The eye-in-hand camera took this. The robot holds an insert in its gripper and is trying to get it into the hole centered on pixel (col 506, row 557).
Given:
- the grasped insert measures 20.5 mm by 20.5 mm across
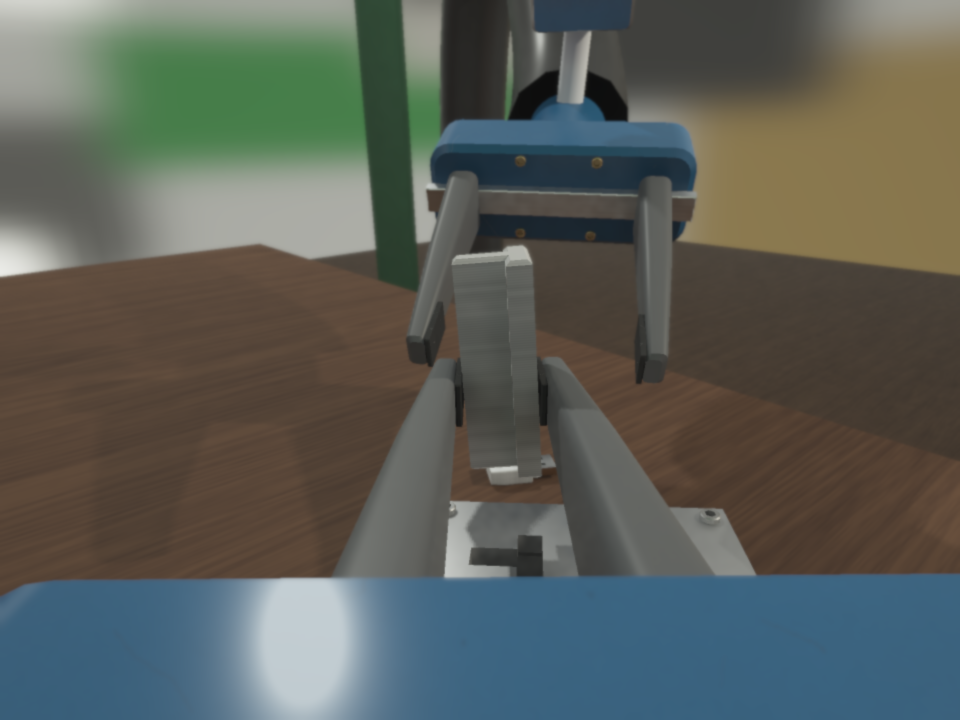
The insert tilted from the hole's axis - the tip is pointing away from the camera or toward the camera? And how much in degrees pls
away, 1°

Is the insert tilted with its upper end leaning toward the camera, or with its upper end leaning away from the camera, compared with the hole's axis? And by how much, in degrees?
toward, 1°

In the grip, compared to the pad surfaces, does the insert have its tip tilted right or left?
right

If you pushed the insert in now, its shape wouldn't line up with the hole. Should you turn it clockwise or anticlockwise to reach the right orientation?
Turn it clockwise.

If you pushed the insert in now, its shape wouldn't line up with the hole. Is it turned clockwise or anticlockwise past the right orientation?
It's turned anticlockwise past it.

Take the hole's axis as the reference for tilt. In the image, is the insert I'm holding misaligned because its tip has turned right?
Yes

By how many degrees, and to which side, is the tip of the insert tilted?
3° to the right

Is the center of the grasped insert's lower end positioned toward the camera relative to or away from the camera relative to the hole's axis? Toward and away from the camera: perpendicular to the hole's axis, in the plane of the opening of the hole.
away

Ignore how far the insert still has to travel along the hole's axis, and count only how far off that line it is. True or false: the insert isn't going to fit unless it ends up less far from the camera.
True
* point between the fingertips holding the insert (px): (498, 375)
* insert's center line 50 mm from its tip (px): (493, 304)
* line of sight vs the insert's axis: 58°
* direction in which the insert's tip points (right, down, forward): [0.08, 0.92, 0.37]
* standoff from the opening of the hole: 22 mm
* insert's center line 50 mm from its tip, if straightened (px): (503, 302)
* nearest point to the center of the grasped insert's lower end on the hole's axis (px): (505, 492)
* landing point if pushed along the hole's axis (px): (505, 524)
